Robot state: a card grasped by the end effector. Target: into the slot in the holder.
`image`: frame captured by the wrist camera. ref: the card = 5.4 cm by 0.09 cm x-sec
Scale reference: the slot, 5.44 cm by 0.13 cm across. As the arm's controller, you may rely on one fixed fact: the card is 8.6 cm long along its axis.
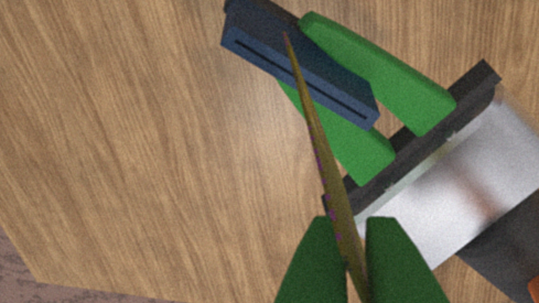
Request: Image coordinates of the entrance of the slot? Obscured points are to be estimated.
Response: (302, 80)
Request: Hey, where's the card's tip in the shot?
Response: (312, 104)
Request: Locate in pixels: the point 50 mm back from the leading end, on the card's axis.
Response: (345, 217)
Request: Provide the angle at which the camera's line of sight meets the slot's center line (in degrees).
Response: 25°
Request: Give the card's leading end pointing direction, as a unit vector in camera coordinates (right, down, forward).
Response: [-0.14, -0.48, 0.87]
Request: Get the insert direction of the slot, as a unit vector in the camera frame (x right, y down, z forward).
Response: [-0.05, -0.40, 0.92]
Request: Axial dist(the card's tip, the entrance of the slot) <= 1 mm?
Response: no
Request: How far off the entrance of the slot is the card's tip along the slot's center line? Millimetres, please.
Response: 24.0 mm
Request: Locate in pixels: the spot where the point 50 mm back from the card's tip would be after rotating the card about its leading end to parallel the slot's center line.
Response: (325, 202)
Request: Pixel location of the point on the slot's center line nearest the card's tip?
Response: (306, 113)
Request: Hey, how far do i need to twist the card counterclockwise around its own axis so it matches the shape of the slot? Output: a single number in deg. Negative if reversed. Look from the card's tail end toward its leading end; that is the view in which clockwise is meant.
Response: +37
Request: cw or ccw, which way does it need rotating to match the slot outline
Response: ccw
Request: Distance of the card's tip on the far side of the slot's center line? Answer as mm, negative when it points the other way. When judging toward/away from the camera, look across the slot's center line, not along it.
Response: -2.7
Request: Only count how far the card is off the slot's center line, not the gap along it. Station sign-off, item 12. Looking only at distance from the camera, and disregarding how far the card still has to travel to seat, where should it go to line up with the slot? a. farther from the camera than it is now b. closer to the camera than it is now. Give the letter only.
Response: a
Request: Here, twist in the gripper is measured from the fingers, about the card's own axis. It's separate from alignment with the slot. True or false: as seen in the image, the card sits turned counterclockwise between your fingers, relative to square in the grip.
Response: True
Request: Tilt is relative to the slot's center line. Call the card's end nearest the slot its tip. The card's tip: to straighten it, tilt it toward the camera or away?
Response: Away, by 6°.
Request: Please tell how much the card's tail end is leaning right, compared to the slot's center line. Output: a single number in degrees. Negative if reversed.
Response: +5
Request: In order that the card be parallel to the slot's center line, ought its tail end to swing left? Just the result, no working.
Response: yes
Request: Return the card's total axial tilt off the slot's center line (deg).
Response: 8°
